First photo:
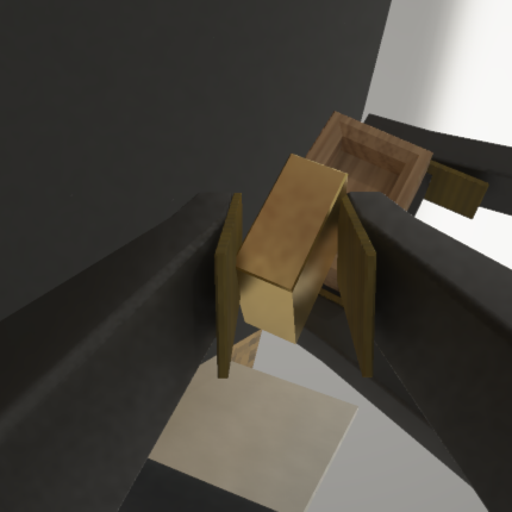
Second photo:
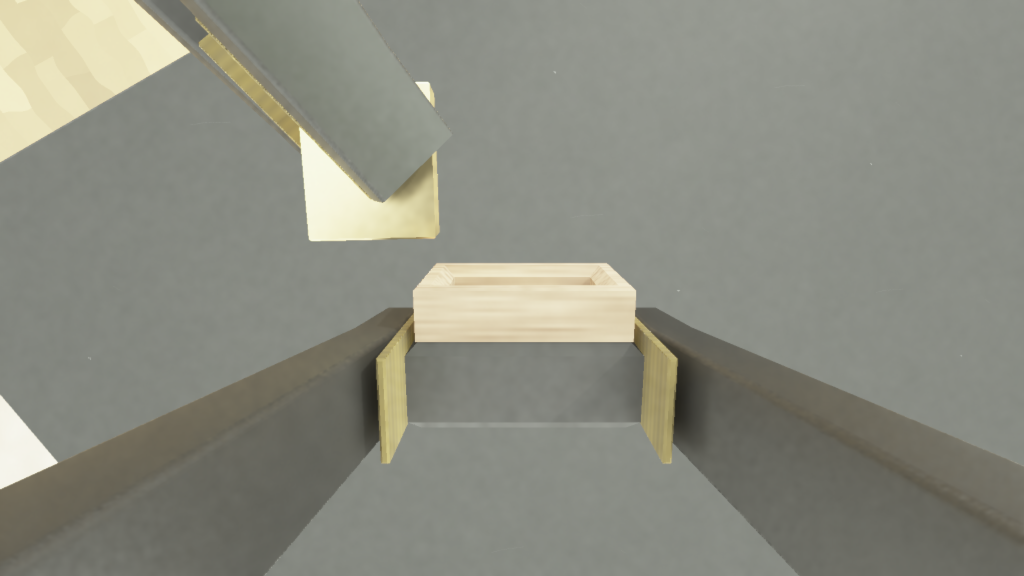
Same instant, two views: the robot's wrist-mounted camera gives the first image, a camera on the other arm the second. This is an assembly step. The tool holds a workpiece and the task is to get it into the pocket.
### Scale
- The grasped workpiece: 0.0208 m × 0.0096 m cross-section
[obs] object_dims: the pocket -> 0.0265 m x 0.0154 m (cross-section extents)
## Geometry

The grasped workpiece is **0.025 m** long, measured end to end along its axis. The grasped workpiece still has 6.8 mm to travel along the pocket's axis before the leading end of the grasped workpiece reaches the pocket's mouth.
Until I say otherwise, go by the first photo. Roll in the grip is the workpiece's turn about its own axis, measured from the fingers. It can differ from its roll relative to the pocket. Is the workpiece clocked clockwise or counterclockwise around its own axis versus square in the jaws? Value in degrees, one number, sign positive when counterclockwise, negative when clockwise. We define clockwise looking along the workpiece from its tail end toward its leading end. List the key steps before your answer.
Across its leading end, its midline runs from (270, 271) to (319, 291)
Square in the fingers, that would run from (268, 282) to (321, 281)
So it's rolled about 25° clockwise
So: -25
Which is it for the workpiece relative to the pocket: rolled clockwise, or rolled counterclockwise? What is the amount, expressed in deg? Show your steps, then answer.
Across its leading end, its midline runs from (270, 271) to (319, 291)
Matched to the pocket, that would run from (271, 269) to (318, 293)
So it's rolled about 4° counterclockwise
So: 4° counterclockwise
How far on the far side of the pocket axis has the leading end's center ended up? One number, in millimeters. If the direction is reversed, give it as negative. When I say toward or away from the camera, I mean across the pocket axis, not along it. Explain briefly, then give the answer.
The first photo: leading end at (294, 281), pocket at (348, 190)
The second photo: leading end at (378, 237), pocket at (523, 274)
Let g be the gap along the axis, d the offset away from the first photo's camera, and s the offset to the right in the first photo
s ≈ -8.4 mm
In the first photo it looks -17.8 mm out along the axis: 0.51 g + 0.86 d + 0.06 s = -17.8
In the second photo it looks 6.4 mm out along the axis: 0.98 g + 0.07 d - 0.17 s = 6.4
Solving: g = 6.8 mm, d = -24.1 mm
So: -24.1
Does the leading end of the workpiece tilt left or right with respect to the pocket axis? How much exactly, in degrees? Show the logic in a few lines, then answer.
Leading end at (294, 281)
20 mm back along its center line: (292, 232)
If it were straight, that would be at (296, 232)
The difference has a component of 4.0 px left
At about 6.54 px/mm, that's 4.0 / 6.54 = 0.6 mm
Its tail end leans asin(0.6 / 20) = 2° that way, so its leading end points right
So: 2° right
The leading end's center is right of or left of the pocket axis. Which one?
left
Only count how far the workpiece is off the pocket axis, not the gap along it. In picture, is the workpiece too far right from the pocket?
No
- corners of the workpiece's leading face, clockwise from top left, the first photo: (294, 224), (341, 243), (295, 345), (245, 322)
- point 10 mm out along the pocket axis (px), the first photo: (353, 165)
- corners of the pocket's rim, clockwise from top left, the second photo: (454, 266), (590, 266), (604, 282), (443, 282)
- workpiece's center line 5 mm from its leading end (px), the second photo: (376, 208)
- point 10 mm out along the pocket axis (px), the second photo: (523, 218)
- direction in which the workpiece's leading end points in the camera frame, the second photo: [0.01, 0.98, 0.19]
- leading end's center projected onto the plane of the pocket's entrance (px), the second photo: (380, 275)
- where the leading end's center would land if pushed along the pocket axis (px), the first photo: (294, 294)
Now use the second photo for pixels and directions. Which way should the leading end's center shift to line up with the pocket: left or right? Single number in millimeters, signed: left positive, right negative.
-25.4
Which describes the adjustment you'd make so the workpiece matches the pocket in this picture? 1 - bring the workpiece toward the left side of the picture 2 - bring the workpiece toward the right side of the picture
2
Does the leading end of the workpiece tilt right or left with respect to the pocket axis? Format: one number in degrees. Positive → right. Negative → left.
+1
